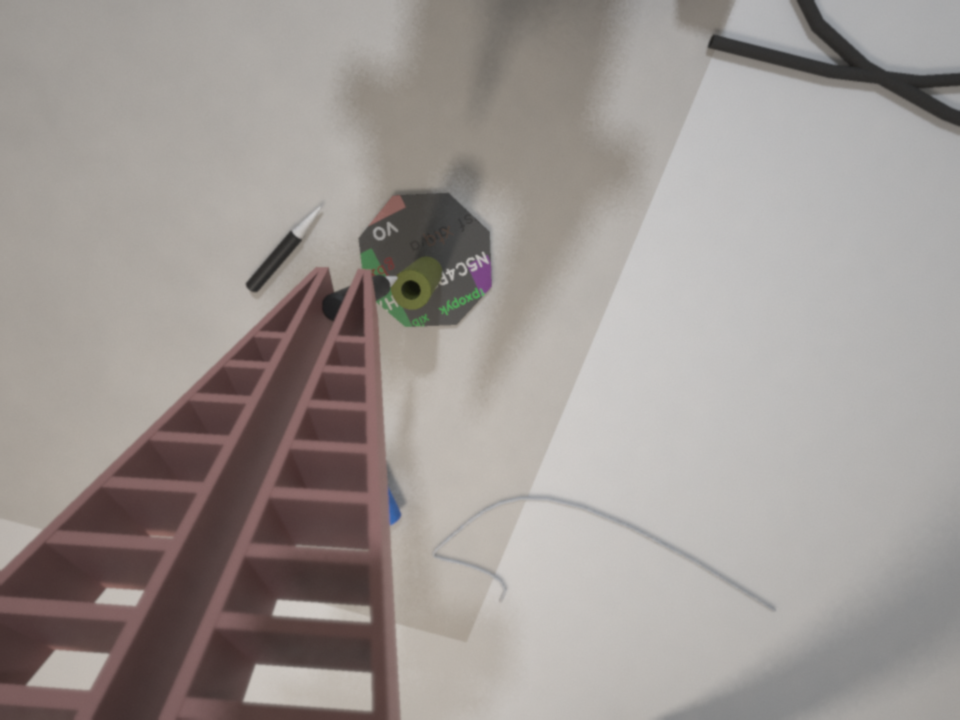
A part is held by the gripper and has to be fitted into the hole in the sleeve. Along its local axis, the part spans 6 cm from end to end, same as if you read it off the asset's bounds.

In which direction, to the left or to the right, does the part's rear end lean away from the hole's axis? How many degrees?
left, 5.0 degrees

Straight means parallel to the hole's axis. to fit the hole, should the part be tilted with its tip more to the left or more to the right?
left

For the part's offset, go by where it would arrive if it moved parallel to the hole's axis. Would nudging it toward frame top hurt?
Yes

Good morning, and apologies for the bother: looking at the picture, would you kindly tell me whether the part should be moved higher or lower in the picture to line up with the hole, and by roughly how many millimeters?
Lower, by 8 mm

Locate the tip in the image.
(395, 278)

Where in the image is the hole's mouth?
(410, 290)

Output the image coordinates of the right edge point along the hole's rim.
(420, 290)

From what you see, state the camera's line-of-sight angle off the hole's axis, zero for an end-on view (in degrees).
12.6 degrees

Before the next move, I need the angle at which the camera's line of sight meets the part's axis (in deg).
17.1 degrees

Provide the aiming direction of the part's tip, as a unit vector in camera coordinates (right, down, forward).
[0.10, -0.29, 0.95]

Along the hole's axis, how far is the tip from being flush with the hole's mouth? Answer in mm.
Hard to tell when looking along the axis: probably 14 to 35 mm. A look from the side would help.

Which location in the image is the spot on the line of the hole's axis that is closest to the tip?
(403, 298)

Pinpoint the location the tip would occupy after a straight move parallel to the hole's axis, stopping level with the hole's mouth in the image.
(404, 271)
